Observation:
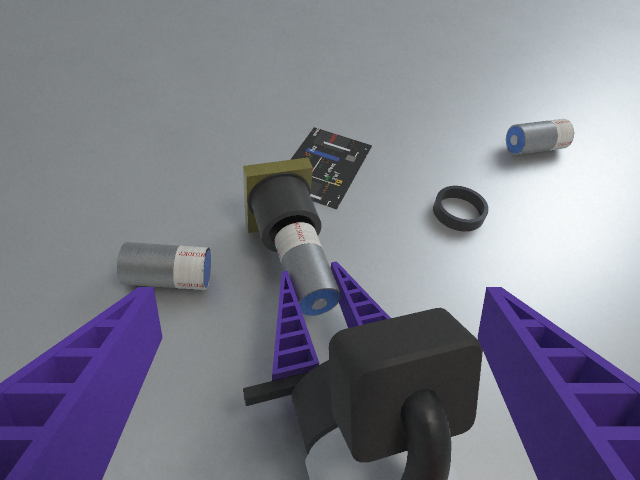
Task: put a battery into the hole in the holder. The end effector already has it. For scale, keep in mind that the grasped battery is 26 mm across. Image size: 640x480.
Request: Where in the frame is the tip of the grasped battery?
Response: [295, 236]

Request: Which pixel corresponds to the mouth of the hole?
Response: [292, 232]

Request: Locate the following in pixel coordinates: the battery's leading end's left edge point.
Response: [275, 244]

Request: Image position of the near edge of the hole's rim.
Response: [287, 218]

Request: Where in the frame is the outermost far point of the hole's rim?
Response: [296, 245]

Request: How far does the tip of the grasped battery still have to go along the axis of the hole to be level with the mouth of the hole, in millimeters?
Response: 4 mm

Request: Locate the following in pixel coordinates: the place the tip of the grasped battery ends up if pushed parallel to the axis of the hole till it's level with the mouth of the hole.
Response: [293, 232]

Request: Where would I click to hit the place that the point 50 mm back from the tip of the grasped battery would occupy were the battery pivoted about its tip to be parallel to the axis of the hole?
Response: [319, 303]

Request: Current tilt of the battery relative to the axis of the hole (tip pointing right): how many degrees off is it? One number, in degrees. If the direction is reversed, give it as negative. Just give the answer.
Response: 0
